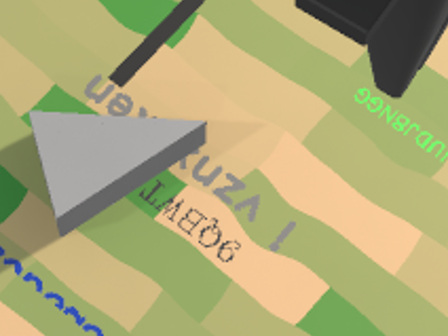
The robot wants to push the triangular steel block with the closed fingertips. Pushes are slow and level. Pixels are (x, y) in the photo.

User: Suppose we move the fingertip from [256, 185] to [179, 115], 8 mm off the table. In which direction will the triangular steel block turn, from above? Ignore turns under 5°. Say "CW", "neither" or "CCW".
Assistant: CCW
